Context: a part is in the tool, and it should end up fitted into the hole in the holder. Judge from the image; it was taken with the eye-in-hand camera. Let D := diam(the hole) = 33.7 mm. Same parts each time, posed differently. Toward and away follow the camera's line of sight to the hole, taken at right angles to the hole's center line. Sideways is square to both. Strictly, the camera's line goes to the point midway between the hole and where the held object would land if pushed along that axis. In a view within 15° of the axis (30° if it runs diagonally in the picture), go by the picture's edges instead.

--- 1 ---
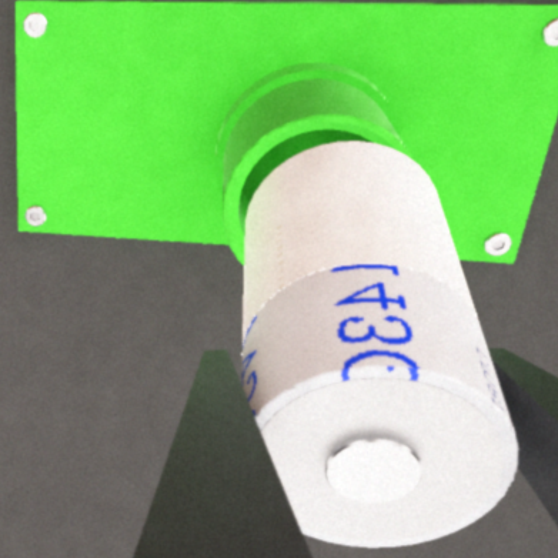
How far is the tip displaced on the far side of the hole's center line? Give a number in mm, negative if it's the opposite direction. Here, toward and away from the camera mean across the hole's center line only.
-7.0

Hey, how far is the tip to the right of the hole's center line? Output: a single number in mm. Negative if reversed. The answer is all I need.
2.7
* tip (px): (338, 224)
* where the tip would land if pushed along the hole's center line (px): (323, 175)

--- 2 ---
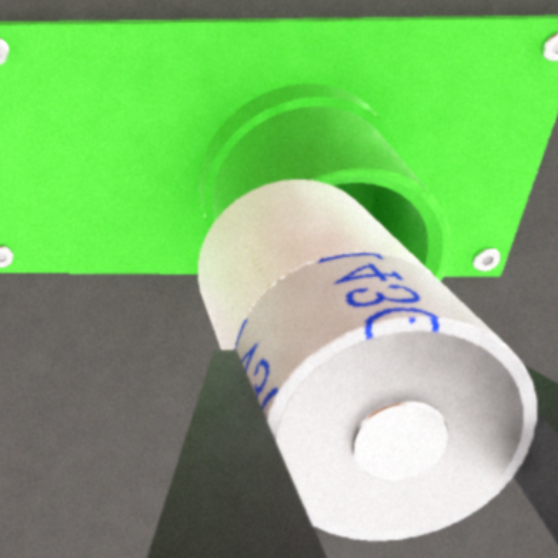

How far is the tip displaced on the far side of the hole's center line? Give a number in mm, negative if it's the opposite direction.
-10.4

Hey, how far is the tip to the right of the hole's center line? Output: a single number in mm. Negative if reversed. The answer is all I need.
-9.0
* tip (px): (285, 264)
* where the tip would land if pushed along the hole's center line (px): (278, 246)
